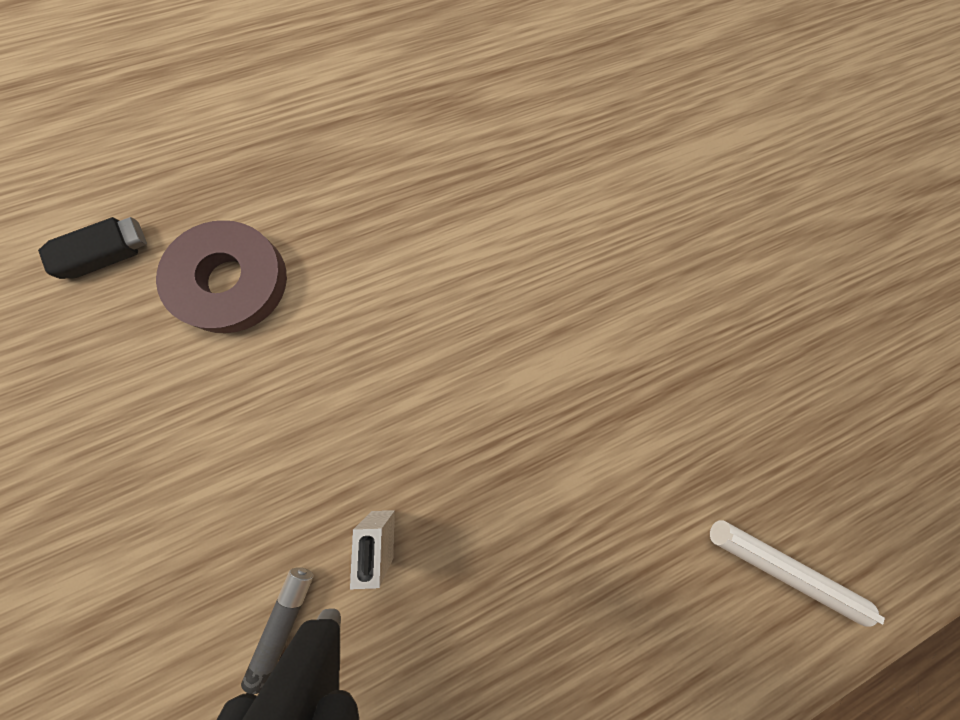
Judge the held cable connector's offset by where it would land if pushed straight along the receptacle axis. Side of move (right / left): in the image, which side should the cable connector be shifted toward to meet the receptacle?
Left

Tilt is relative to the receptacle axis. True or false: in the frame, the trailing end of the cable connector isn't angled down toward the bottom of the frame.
False

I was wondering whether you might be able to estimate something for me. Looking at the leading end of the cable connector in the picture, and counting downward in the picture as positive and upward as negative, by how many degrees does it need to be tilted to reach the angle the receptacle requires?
+8°

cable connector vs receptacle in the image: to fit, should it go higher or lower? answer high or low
high

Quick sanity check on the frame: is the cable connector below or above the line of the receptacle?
Below
